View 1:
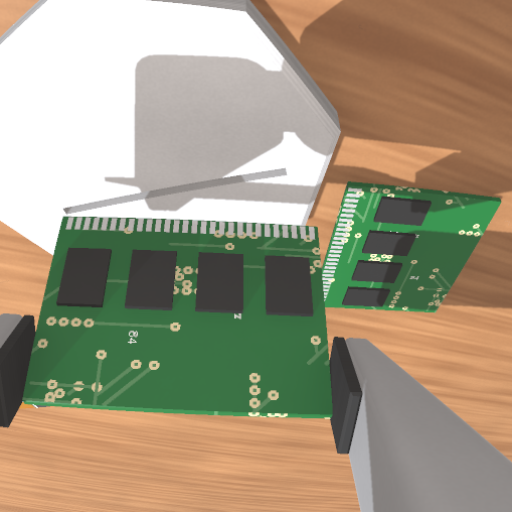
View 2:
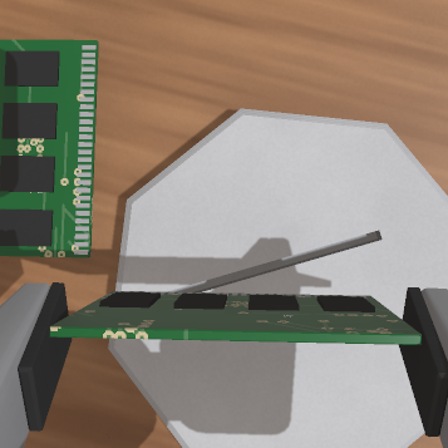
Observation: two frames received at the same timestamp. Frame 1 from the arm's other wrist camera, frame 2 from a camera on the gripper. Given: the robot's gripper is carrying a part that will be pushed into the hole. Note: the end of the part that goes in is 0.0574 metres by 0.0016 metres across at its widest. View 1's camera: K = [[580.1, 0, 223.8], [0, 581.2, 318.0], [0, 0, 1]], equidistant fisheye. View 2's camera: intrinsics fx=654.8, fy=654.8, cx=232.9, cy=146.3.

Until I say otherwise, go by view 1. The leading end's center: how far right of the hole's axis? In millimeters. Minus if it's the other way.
5.4
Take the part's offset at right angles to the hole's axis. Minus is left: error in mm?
5.4 mm
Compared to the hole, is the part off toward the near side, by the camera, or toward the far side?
Toward the near side, 5.6 mm.
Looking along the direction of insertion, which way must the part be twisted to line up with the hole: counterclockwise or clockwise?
counterclockwise
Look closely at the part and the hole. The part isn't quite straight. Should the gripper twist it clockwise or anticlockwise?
anticlockwise
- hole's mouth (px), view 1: (169, 190)
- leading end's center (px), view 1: (189, 221)
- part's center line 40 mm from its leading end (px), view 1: (177, 385)
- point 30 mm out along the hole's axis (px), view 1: (157, 291)
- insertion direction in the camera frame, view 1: [0.02, -0.85, 0.53]
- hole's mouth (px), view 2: (266, 268)
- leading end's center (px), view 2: (240, 296)
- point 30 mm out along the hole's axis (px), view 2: (268, 281)
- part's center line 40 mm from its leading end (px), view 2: (234, 329)
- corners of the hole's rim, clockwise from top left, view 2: (151, 296), (378, 230), (381, 239), (154, 305)
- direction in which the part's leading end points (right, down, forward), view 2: [0.04, 0.09, 0.99]
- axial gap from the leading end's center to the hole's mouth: 14.4 mm
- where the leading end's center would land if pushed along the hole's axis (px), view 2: (242, 288)
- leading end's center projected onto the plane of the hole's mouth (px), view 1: (192, 176)
